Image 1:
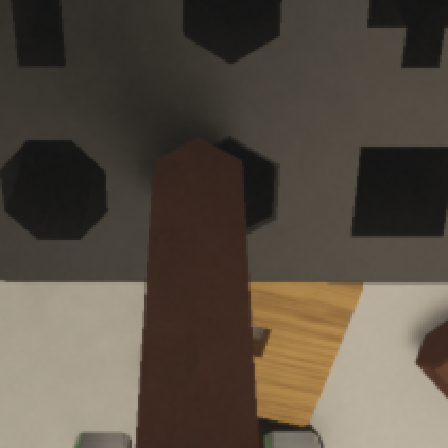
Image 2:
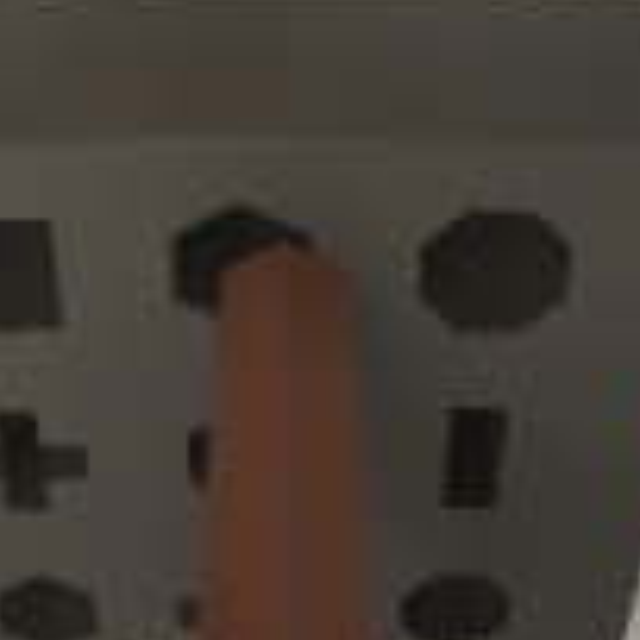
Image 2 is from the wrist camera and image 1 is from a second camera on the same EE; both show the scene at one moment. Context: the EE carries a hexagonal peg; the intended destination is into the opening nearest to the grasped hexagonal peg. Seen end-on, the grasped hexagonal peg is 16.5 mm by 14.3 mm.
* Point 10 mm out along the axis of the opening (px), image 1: (229, 218)
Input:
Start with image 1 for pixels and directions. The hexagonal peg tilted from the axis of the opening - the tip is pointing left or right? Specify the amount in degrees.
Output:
0°
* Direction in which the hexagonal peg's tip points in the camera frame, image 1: [0.00, -0.72, 0.70]
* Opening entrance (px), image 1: (228, 192)
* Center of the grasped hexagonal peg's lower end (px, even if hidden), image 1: (197, 182)
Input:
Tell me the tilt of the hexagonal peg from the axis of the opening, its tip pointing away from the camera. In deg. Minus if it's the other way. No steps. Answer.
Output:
-6
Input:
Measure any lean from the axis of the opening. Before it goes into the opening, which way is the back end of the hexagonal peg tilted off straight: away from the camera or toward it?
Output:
The back end is tilted 6° away from the camera.
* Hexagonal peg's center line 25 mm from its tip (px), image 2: (285, 421)
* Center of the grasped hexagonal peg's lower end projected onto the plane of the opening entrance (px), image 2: (286, 289)
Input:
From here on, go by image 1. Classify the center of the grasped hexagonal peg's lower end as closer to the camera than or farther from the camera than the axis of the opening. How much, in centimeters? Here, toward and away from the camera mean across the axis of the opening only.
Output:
0.3 cm closer
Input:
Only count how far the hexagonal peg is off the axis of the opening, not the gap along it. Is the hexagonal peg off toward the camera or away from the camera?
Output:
toward the camera
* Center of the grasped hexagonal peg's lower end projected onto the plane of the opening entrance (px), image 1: (198, 176)
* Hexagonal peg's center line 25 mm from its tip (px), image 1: (197, 269)
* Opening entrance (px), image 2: (241, 271)
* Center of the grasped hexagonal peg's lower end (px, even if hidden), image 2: (286, 300)
